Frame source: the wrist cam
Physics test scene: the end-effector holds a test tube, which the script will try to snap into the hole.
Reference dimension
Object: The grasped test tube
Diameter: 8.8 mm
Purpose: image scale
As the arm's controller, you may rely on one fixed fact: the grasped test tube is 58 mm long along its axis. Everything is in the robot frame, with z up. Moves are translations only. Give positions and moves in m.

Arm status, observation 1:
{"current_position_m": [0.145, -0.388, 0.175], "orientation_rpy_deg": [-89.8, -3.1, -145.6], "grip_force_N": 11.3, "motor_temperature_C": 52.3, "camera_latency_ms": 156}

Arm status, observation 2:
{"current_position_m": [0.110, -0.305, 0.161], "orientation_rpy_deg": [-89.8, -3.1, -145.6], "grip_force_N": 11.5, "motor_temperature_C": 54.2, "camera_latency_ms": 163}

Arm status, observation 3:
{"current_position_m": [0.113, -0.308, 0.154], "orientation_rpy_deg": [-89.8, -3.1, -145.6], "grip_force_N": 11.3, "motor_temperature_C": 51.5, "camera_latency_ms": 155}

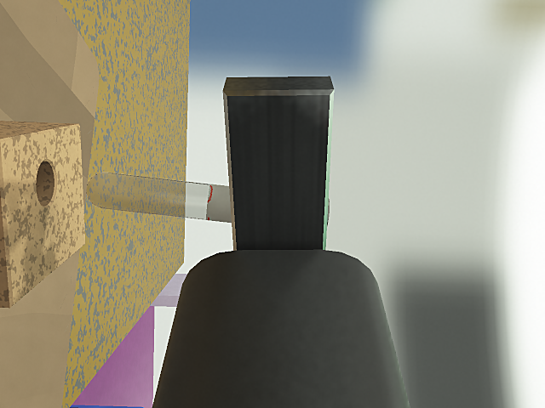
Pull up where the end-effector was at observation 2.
[0.110, -0.305, 0.161]
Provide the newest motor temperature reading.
51.5 C
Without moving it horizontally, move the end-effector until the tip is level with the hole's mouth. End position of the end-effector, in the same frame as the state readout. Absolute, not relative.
[0.113, -0.308, 0.144]
